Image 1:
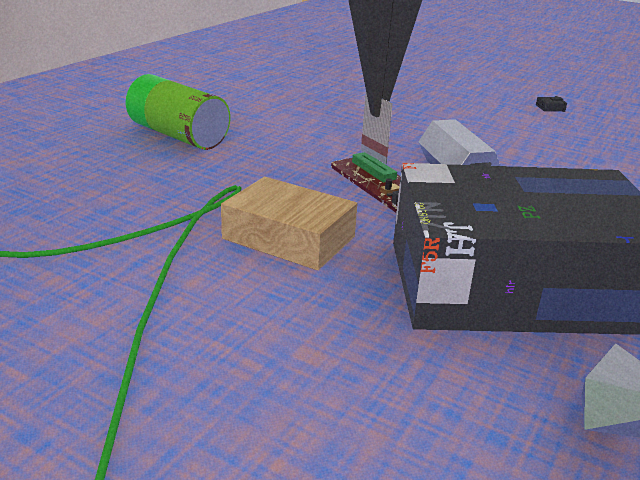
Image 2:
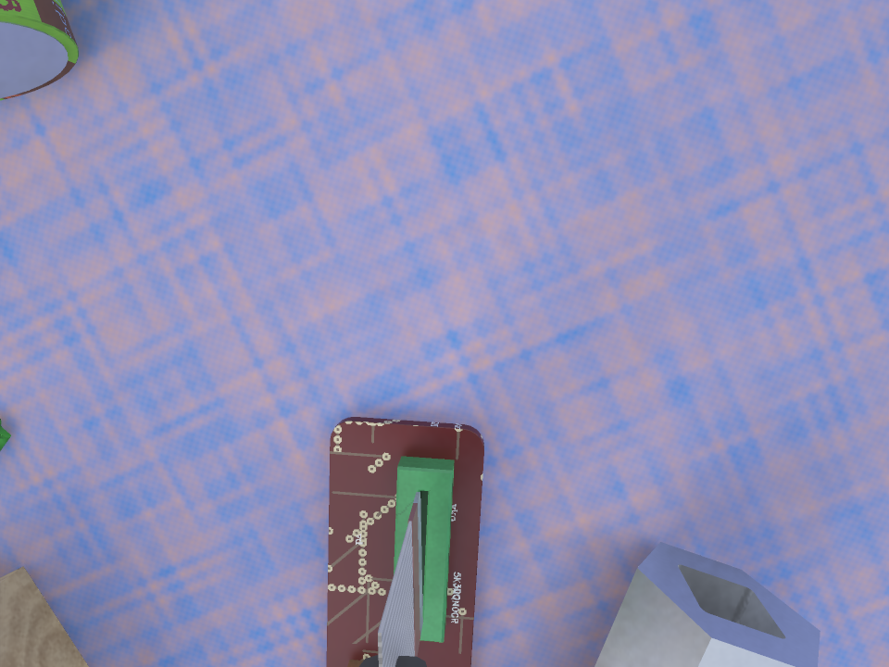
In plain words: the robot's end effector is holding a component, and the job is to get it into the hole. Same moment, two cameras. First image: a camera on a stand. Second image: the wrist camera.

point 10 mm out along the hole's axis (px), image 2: [413, 592]
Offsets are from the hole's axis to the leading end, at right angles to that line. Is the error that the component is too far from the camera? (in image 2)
No
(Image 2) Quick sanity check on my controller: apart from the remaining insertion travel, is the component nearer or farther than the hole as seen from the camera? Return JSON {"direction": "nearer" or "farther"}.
{"direction": "nearer"}
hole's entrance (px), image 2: [420, 557]
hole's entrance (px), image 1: [374, 162]
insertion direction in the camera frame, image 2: [0.08, -0.17, 0.98]
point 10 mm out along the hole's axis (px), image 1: [375, 146]
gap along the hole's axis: 3.0 mm
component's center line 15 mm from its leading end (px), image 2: [407, 615]
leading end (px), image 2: [419, 558]
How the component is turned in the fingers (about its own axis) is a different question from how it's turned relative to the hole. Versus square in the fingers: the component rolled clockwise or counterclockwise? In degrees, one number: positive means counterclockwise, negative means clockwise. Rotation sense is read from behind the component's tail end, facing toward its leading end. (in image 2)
0
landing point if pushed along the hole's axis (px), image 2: [421, 549]
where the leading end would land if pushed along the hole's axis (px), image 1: [373, 161]
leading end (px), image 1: [373, 156]
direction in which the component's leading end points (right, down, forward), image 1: [-0.04, 0.87, 0.49]
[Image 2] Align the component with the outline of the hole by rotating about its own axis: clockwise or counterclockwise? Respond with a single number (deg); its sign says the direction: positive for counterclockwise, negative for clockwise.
-3
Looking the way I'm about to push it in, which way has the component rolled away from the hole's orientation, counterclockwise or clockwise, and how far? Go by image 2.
Counterclockwise, 3°.
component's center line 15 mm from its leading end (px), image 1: [375, 131]
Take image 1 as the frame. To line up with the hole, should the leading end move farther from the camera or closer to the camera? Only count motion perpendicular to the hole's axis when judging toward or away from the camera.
closer
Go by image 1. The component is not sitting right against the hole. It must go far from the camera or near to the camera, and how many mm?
Near to the camera, by 1.3 mm.
